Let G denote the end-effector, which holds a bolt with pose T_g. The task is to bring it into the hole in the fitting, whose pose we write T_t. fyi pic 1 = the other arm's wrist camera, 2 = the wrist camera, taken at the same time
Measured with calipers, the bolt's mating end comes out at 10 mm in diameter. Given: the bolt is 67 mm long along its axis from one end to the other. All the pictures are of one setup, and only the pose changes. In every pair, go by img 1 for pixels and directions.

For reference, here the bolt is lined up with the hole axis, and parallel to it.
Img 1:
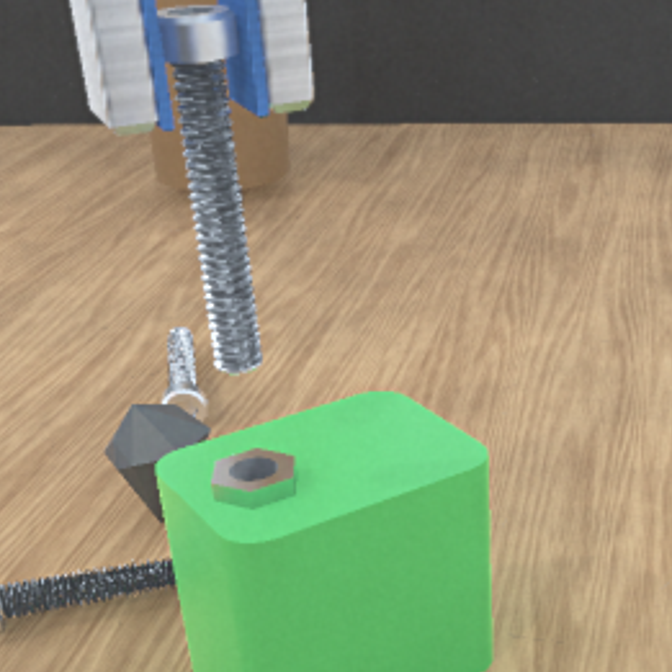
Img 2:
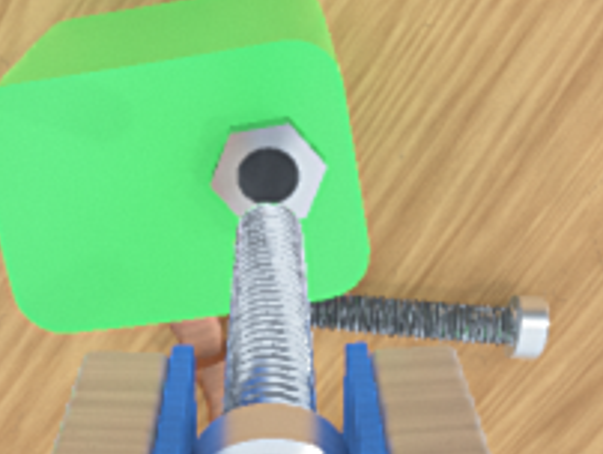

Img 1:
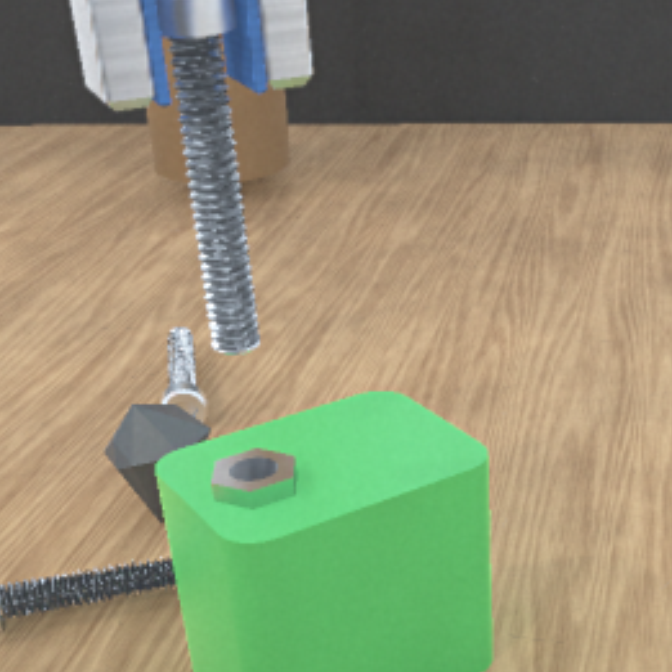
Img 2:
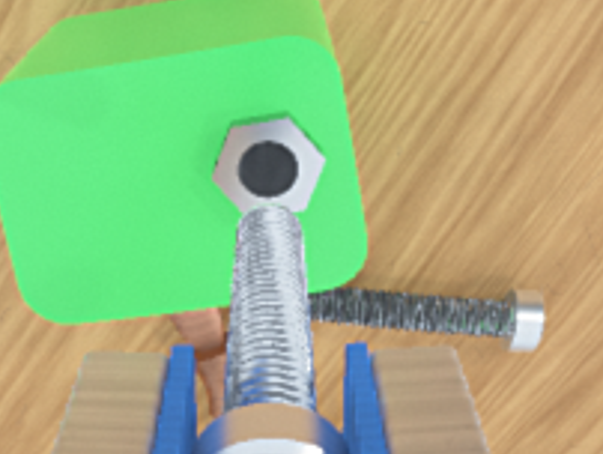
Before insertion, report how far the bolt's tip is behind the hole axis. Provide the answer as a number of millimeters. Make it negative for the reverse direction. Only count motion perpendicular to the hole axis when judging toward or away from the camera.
-0.2
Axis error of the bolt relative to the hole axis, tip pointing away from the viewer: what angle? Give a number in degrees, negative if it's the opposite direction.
0
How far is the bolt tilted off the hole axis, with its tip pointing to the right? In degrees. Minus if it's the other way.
0
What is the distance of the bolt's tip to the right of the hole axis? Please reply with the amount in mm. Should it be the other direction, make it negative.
0.0
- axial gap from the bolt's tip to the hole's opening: 28.3 mm

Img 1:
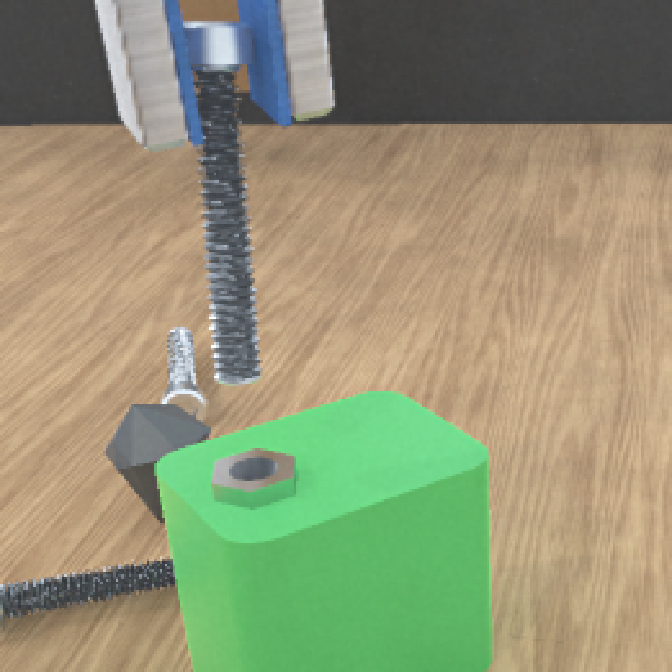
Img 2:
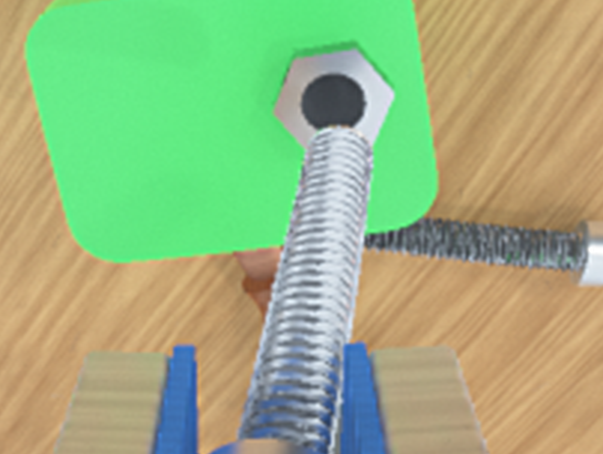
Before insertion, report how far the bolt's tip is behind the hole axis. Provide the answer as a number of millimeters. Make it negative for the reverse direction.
-1.3
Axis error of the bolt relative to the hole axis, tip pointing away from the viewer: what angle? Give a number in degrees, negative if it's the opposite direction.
-11
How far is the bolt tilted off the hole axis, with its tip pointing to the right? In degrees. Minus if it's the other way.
-3
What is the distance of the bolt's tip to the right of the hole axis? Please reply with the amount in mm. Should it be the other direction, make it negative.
-0.6
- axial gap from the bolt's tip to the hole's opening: 21.5 mm

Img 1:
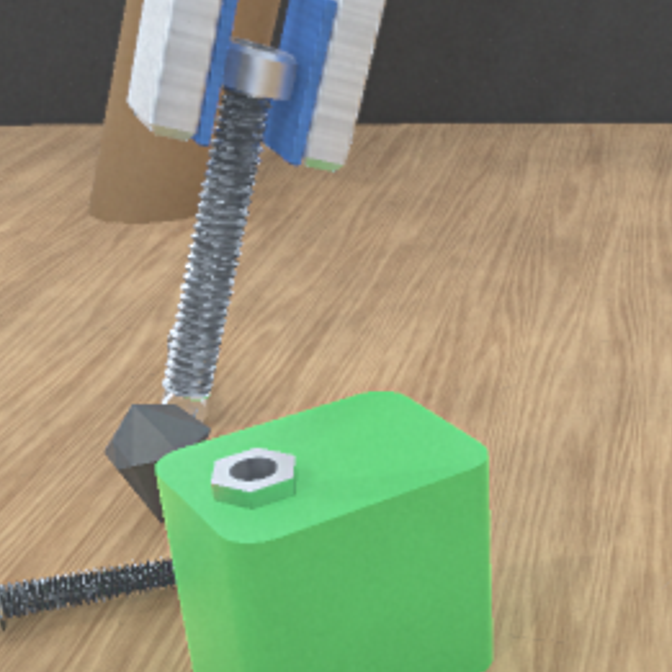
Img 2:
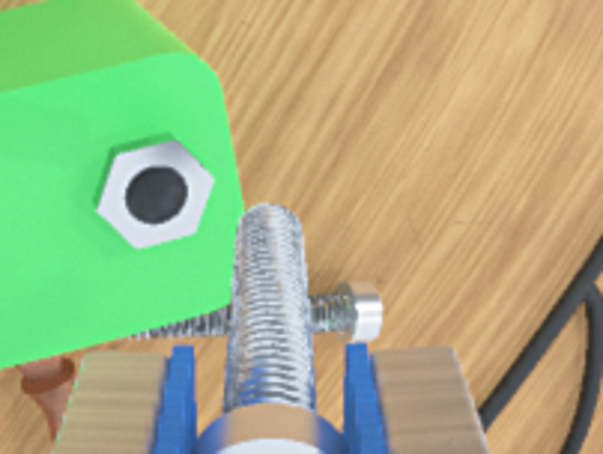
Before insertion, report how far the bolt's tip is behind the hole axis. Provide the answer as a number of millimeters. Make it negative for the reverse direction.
-3.2
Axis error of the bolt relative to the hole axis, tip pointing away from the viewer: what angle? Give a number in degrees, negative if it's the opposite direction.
-3
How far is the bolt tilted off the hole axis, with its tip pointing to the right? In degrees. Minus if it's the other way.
-19
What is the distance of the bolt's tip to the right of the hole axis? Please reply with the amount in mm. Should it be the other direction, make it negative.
-11.3
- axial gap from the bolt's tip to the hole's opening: 21.3 mm

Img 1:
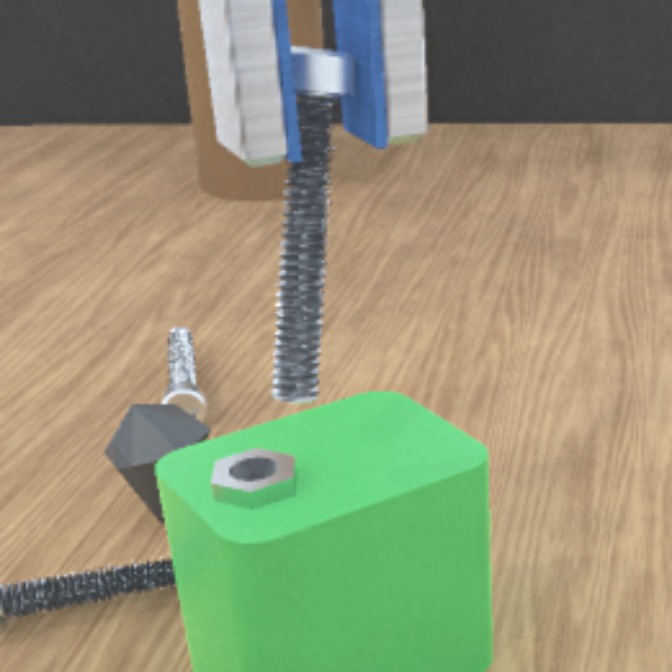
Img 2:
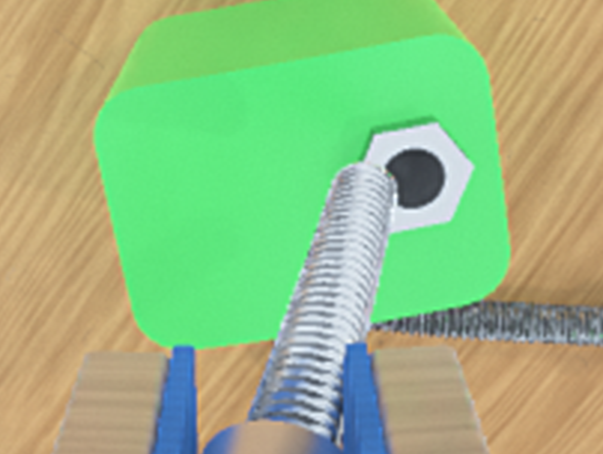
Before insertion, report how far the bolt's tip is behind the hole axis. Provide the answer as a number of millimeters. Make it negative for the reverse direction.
-2.2
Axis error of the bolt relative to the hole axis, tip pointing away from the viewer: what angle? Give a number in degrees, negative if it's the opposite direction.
-11
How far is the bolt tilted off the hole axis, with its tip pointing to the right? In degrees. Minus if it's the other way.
-10
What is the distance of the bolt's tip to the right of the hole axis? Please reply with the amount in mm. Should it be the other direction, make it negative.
10.3
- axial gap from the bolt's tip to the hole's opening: 16.5 mm
